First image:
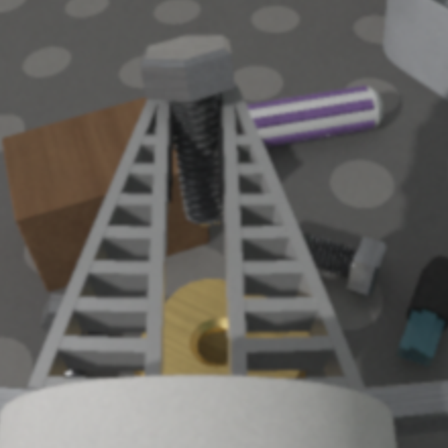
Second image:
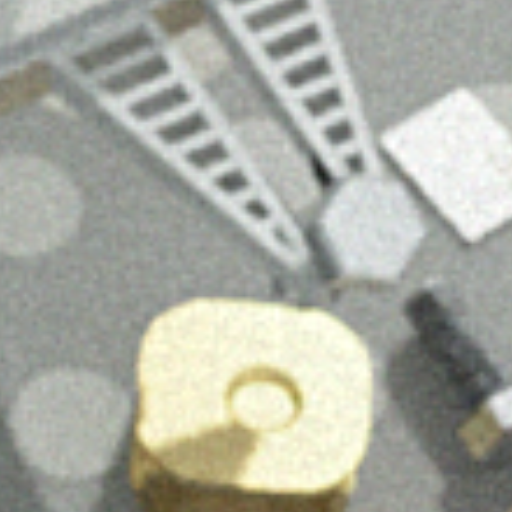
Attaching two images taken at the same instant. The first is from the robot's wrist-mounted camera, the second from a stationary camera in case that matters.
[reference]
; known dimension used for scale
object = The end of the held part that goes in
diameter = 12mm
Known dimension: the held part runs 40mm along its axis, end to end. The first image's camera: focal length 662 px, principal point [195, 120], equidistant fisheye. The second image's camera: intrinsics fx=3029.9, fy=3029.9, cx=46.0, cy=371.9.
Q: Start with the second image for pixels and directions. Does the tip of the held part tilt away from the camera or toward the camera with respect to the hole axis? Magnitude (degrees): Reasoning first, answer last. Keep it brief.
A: Tip at [298, 284]
30 mm back along its center line: [353, 241]
If it were straight, that would be at [317, 196]
The difference has a component of 31.8 px toward the camera
At about 4.71 px/mm, that's 31.8 / 4.71 = 6.8 mm
Its upper end leans asin(6.8 / 30) = 13° that way, so its tip points away from the camera
=> Away, 13°
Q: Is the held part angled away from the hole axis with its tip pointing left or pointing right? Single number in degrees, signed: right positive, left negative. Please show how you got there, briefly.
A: Tip at [298, 284]
30 mm back along its center line: [353, 241]
If it were straight, that would be at [317, 196]
The difference has a component of 45.0 px right
At about 5.66 px/mm, that's 45.0 / 5.66 = 8.0 mm
Its upper end leans asin(8.0 / 30) = 15° that way, so its tip points left
=> -15
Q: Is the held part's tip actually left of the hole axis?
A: No
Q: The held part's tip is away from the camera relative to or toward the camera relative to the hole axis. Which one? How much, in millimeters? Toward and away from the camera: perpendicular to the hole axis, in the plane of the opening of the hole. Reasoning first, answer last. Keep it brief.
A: The second image: tip at [298, 284], hole at [264, 398]
The first image: tip at [210, 212], hole at [217, 342]
Let g be the gap along the axis, d the offset away from the second image's camera, and s the offset to the right in the second image
s ≈ 2.2 mm
In the second image it looks 22.1 mm out along the axis: 0.5 g + 0.87 d = 22.1
In the first image it looks 30.1 mm out along the axis: 0.48 g - 0.63 d + 0.61 s = 30.1
Solving: g = 53.2 mm, d = -5.1 mm
=> Toward, 5.1 mm
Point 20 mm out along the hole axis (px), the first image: [213, 306]
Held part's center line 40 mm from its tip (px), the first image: [185, 47]
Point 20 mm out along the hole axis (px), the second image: [274, 348]
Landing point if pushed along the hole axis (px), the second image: [270, 422]
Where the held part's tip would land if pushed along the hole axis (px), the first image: [222, 326]
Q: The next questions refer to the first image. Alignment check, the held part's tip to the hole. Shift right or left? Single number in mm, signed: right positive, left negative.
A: -1.9
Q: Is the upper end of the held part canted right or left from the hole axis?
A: Left
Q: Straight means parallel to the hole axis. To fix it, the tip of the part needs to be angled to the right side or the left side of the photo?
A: It needs to be angled to the left side.
